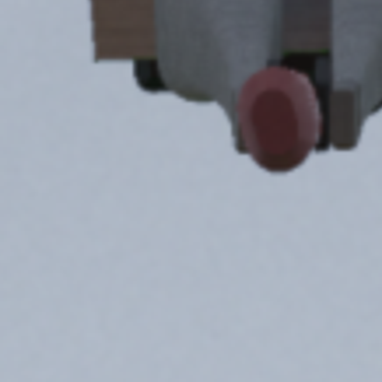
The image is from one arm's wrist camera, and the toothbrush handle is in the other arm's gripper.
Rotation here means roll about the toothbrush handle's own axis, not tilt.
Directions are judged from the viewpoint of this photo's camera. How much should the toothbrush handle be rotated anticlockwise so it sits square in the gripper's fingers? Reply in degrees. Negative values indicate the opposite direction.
-16.5
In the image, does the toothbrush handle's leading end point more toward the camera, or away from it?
toward
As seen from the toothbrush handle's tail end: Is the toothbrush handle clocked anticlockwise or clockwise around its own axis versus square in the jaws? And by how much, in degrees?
clockwise, 16.5 deg
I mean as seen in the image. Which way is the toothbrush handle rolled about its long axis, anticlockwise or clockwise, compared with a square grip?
anticlockwise
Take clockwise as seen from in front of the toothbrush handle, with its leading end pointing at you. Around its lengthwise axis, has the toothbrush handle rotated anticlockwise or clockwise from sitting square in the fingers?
anticlockwise
